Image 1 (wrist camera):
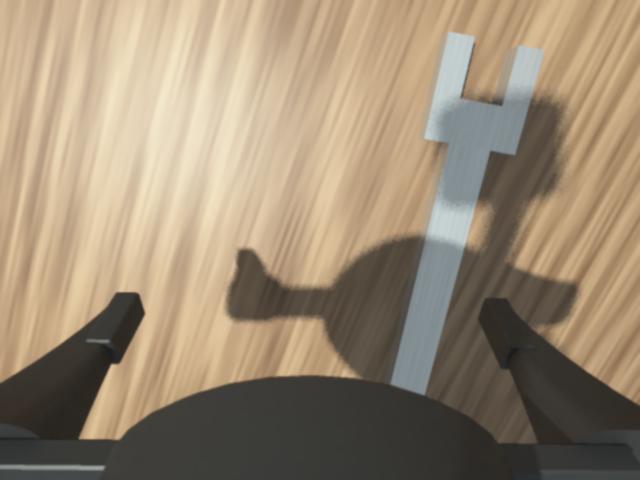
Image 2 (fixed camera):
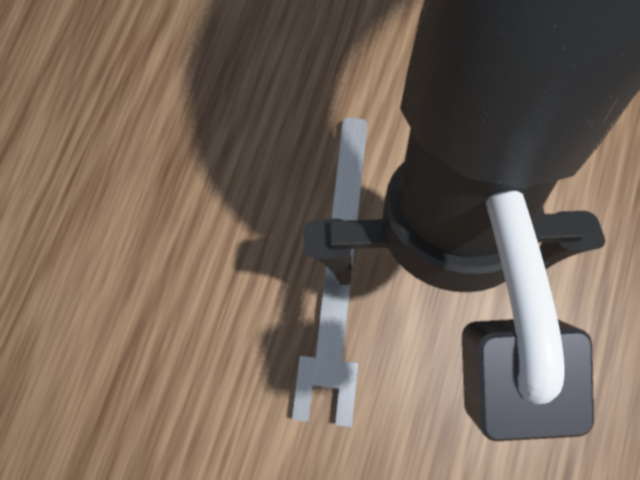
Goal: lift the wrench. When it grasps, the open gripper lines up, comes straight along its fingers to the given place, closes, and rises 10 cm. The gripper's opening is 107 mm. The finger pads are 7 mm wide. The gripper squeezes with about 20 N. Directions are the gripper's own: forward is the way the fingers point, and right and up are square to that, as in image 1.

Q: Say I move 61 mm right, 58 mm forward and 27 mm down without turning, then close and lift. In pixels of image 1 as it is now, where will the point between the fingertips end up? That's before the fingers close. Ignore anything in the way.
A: [439, 265]

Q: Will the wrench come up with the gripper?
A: Yes.
